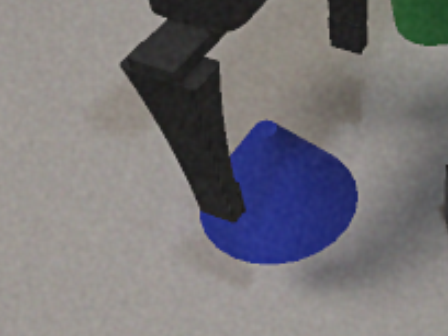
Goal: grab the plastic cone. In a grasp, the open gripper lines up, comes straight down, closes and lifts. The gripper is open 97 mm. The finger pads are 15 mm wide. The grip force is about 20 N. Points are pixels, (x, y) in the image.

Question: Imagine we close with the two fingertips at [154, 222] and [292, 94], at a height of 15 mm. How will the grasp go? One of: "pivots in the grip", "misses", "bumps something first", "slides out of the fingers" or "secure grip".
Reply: slides out of the fingers
